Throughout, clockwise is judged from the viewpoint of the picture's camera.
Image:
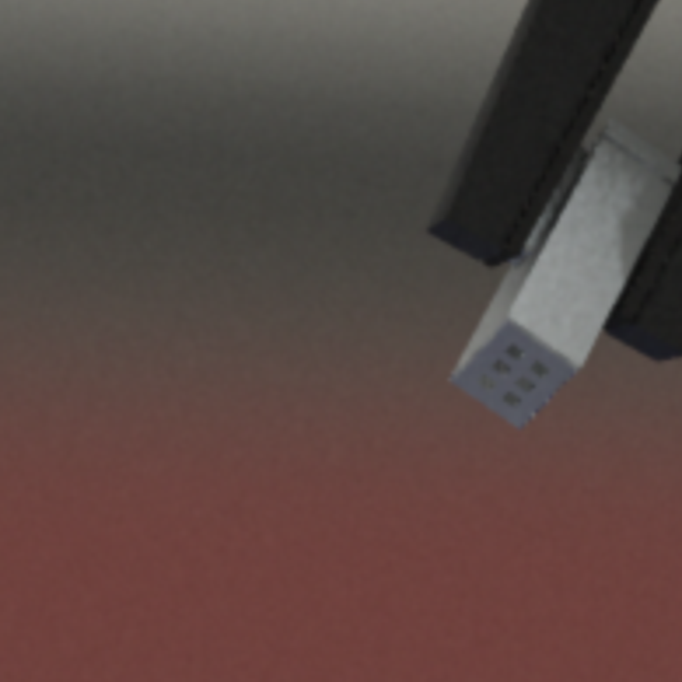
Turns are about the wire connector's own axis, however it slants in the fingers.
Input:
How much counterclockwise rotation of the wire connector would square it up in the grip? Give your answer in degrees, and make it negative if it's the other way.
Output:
4.2
